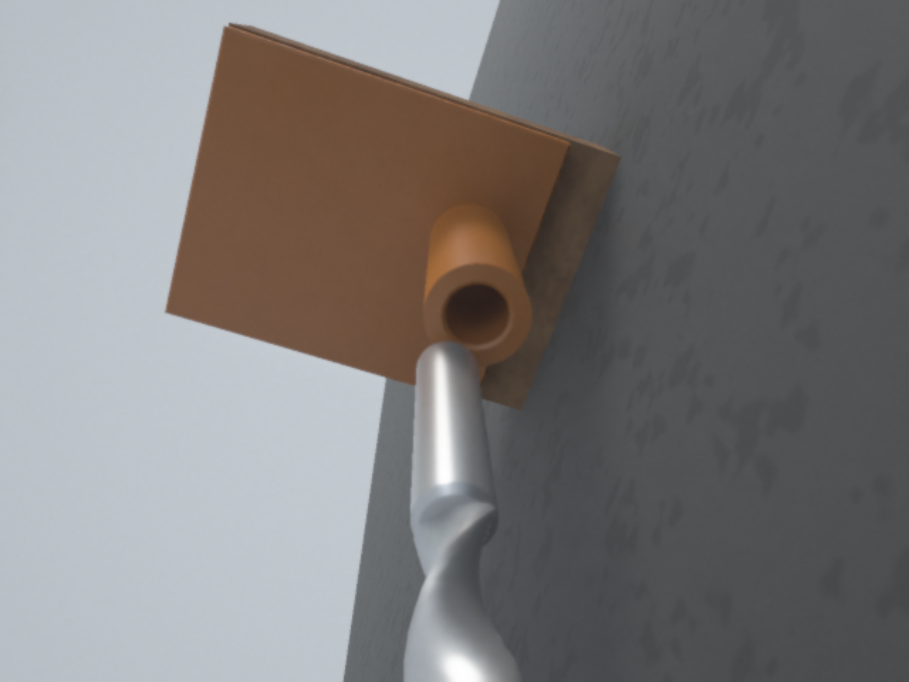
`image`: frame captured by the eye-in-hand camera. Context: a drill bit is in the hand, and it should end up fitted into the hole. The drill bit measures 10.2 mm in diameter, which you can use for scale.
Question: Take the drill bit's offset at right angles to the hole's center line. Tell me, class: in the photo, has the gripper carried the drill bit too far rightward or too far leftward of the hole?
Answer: It has carried it too far leftward.

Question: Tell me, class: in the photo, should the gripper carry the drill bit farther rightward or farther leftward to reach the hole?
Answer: It should carry it farther rightward.

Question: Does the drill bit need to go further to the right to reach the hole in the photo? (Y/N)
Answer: Y

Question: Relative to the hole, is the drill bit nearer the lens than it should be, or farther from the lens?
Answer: Farther

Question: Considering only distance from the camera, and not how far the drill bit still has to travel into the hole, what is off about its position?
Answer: It is too far from the camera
